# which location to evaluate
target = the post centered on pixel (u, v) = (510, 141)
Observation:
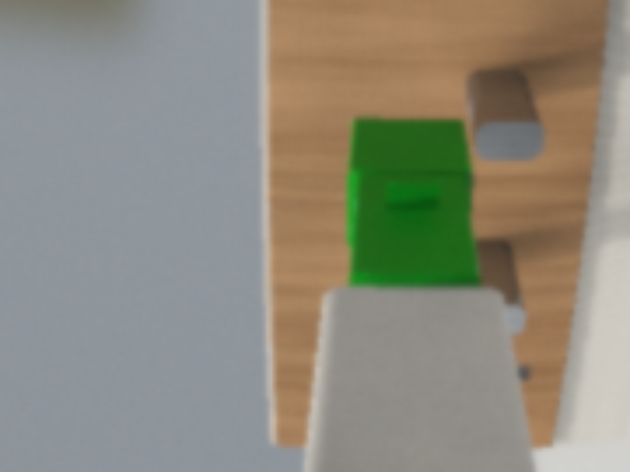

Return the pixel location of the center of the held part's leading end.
(407, 155)

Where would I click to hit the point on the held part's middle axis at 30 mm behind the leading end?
(410, 247)

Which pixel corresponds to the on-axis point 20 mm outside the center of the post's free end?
(525, 197)

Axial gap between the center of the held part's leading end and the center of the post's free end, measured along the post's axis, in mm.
1.5 mm

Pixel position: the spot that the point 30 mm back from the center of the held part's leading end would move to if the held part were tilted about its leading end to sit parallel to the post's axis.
(410, 247)

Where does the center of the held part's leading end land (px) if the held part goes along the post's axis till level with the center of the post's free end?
(407, 151)

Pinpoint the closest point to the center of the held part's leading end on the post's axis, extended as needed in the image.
(511, 145)

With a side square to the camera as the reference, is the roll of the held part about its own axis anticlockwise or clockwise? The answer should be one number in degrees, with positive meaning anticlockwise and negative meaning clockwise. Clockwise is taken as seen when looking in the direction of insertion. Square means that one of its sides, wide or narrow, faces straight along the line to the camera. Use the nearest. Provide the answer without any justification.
-4
